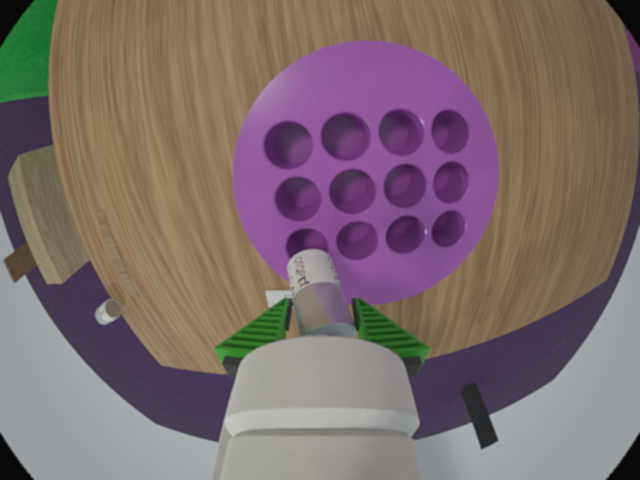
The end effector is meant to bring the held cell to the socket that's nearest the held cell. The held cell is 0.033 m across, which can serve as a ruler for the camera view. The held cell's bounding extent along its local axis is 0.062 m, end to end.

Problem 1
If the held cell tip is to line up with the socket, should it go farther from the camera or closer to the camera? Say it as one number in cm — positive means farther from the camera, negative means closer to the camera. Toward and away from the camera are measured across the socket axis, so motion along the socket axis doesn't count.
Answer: -0.61
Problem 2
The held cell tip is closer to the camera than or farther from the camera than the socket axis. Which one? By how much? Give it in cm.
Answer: 0.61 cm farther
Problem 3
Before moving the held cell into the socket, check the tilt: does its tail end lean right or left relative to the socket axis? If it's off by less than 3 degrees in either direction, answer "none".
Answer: right
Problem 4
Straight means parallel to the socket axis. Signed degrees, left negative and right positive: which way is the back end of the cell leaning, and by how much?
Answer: +13.4°
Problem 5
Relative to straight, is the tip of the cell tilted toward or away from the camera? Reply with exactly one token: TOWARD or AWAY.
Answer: TOWARD
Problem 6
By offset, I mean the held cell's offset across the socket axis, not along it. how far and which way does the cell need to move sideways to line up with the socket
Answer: 3.3 mm left
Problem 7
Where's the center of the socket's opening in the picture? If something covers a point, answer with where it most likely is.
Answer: (307, 248)
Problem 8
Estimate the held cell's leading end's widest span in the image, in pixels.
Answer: 45
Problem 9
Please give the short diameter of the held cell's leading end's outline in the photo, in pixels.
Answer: 31
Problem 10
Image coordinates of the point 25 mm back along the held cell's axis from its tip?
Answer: (316, 292)
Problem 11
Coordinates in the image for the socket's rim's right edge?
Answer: (328, 250)
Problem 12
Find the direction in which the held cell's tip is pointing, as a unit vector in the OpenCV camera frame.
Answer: [-0.20, -0.60, 0.77]
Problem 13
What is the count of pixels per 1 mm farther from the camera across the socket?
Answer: 1.1
